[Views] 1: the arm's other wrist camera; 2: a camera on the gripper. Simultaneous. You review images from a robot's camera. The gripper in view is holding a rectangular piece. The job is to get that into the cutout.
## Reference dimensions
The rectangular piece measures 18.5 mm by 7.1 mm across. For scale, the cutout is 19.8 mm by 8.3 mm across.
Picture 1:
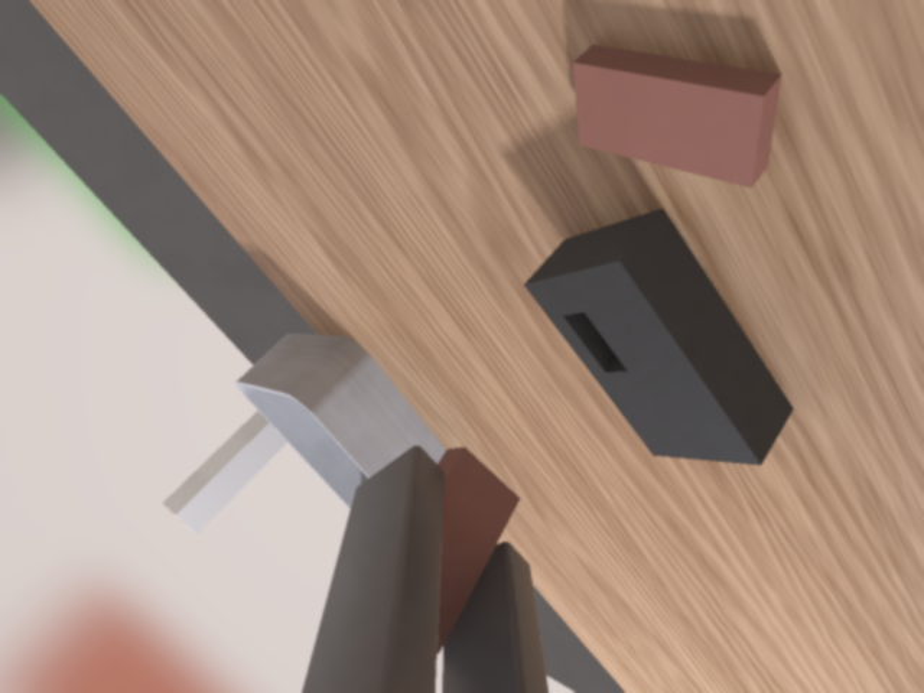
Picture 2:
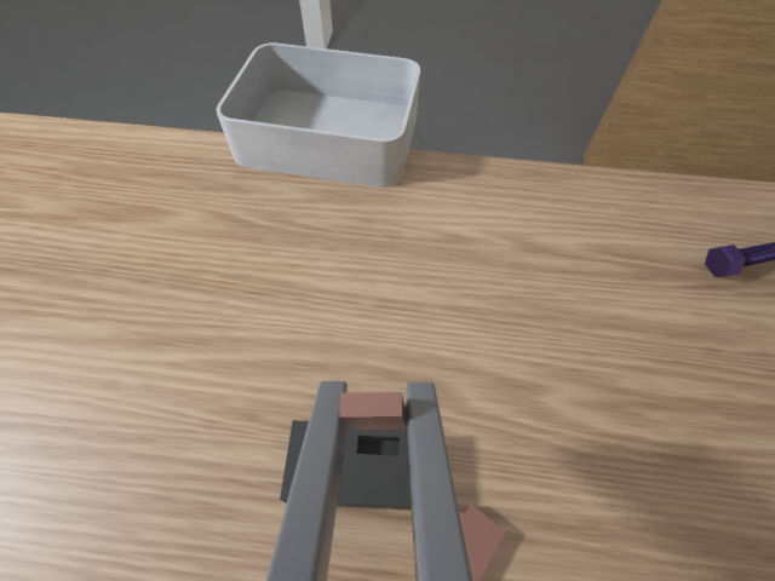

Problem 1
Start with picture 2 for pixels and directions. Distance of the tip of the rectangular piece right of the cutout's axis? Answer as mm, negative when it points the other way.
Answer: 2
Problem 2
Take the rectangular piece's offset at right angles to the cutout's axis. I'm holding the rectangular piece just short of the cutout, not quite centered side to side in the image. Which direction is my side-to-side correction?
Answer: Leftward.
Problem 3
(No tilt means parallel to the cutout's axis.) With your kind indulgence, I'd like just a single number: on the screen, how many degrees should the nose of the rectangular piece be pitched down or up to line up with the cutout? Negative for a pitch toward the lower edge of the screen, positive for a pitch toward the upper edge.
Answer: -8.0°
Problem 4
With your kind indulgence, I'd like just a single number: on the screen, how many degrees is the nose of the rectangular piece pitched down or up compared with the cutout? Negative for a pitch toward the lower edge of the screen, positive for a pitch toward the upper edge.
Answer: +8.0°
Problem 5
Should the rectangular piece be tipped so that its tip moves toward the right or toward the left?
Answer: Its tip should move toward the left.
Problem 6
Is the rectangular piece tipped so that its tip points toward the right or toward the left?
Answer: Its tip points toward the right.
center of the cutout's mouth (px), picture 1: [595, 343]
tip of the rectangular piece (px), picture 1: [483, 473]
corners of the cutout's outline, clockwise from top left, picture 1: [562, 315], [584, 312], [628, 371], [605, 372]
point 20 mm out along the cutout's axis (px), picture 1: [550, 399]
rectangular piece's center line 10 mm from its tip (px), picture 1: [462, 511]
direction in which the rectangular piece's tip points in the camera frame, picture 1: [0.48, -0.72, 0.51]
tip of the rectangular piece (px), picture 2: [382, 419]
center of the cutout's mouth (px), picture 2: [378, 445]
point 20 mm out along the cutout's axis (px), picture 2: [378, 435]
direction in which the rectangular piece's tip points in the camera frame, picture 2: [0.08, 0.40, 0.91]
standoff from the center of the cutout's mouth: 45 mm
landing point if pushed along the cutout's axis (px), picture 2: [382, 445]
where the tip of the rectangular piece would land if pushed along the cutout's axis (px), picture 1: [591, 338]
